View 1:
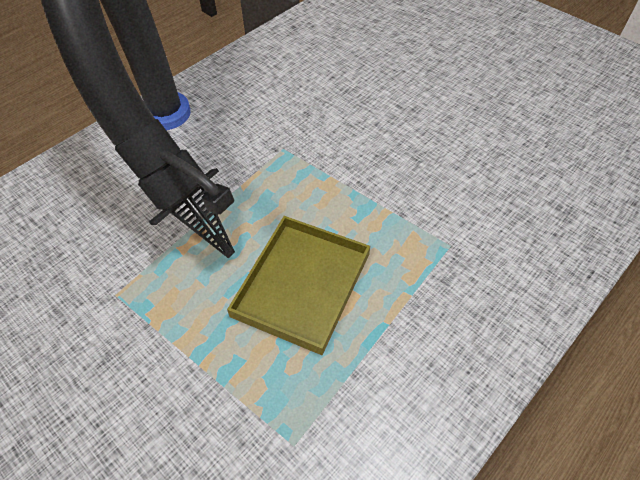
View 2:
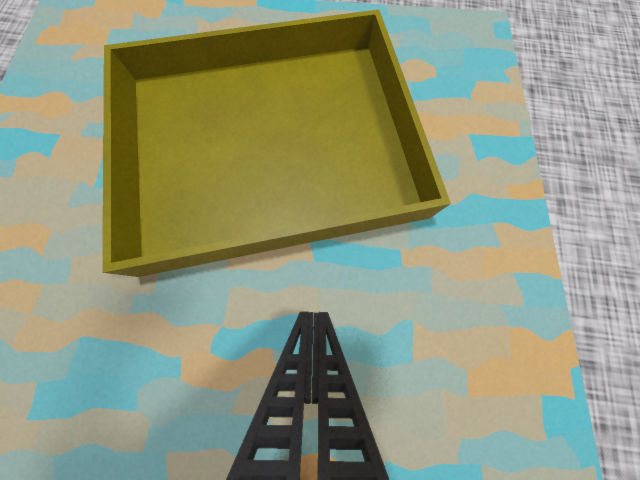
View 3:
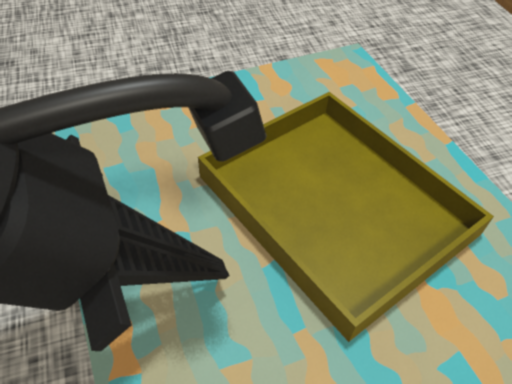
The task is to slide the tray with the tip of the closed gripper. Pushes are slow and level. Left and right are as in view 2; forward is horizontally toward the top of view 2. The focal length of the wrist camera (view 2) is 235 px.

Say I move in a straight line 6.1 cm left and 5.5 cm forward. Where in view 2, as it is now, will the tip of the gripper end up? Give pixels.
(201, 207)

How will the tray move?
It slides, and turns clockwise by about 15° (seen from above).

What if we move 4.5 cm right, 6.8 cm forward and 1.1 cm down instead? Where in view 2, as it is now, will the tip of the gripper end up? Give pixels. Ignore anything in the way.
(388, 196)
